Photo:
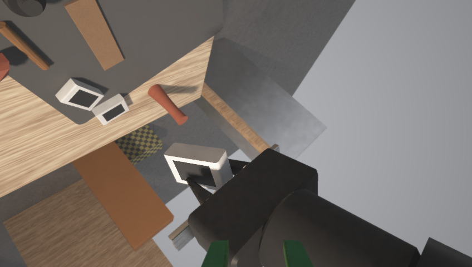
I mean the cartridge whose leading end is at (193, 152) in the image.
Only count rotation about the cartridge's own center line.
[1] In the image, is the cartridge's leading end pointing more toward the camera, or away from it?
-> Toward

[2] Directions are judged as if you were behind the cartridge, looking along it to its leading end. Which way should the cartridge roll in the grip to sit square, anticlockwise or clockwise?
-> Anticlockwise
